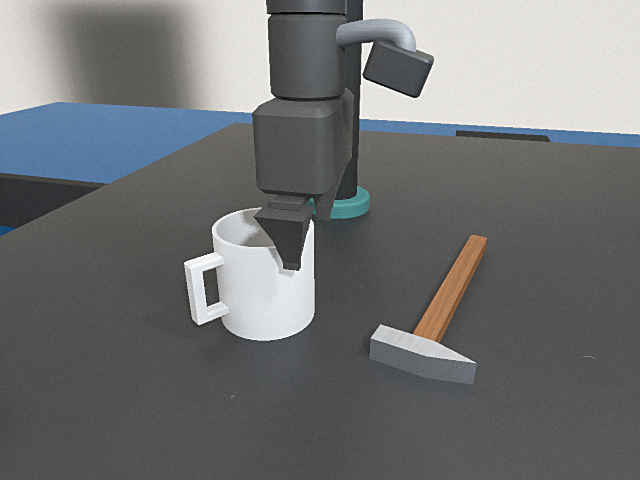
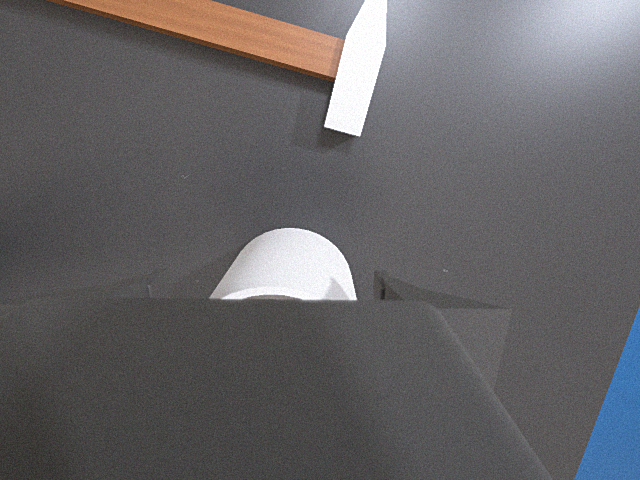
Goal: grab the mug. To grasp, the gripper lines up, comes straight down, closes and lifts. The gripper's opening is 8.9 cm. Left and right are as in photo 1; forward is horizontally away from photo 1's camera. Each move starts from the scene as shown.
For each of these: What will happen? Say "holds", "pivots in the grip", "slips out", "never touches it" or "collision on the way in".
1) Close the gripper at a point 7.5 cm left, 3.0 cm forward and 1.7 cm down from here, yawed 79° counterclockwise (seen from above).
holds
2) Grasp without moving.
slips out
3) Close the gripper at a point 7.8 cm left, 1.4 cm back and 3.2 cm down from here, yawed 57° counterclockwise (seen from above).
holds
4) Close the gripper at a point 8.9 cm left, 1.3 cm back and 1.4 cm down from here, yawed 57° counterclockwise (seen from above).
holds
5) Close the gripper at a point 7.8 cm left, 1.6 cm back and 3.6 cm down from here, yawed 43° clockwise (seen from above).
holds
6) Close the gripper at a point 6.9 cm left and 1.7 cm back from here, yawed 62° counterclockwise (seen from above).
slips out
